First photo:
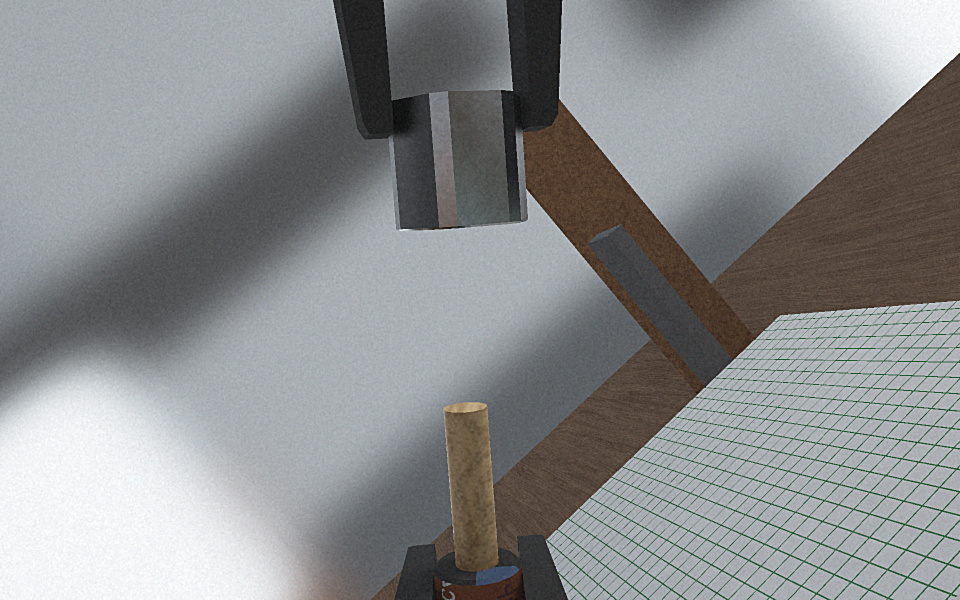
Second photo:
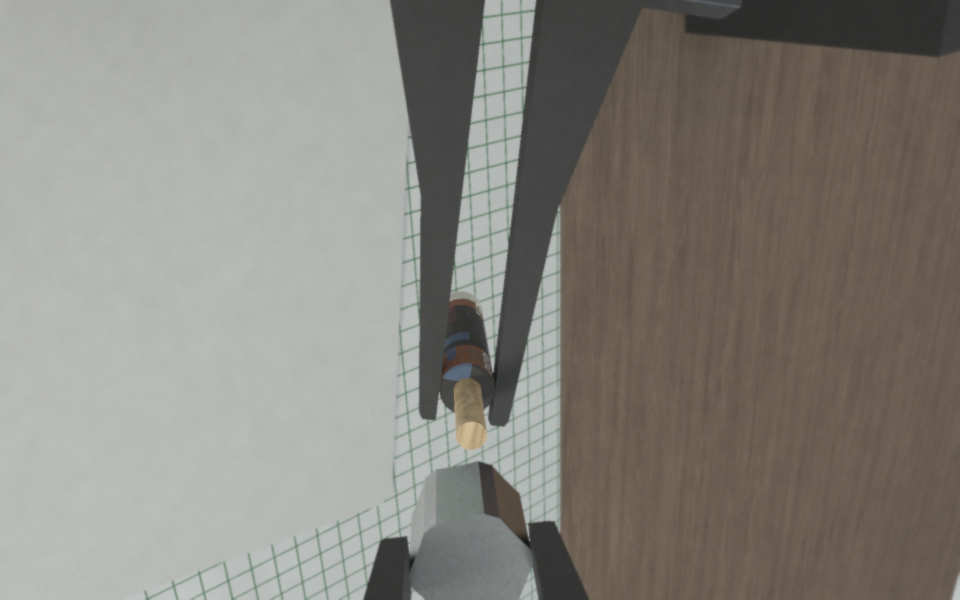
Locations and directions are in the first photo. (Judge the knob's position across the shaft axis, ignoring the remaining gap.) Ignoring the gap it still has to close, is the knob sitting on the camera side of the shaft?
No

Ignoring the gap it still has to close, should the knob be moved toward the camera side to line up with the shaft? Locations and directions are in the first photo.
Yes

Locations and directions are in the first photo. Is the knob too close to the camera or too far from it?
Too far

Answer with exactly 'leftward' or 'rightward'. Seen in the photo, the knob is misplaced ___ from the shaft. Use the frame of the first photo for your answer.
rightward

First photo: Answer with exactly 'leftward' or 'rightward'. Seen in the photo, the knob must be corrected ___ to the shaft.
leftward

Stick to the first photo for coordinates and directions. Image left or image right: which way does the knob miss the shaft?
Image right
